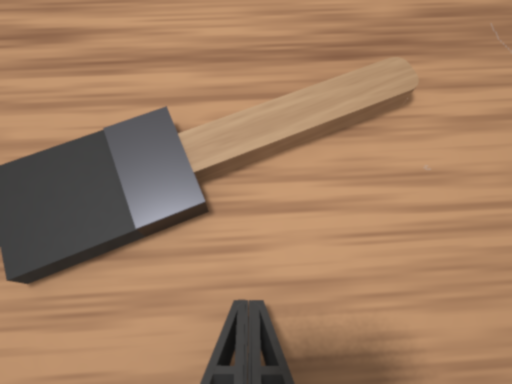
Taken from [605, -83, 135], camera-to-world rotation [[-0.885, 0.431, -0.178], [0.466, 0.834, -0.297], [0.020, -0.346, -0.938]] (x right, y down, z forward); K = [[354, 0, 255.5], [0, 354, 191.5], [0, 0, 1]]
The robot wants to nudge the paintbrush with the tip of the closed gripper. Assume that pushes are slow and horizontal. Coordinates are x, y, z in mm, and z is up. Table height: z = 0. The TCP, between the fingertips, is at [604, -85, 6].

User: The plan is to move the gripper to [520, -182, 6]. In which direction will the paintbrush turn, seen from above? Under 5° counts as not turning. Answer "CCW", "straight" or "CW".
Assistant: CCW

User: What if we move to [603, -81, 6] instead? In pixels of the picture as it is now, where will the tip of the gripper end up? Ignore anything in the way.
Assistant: [254, 327]

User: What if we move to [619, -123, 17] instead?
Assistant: [157, 234]
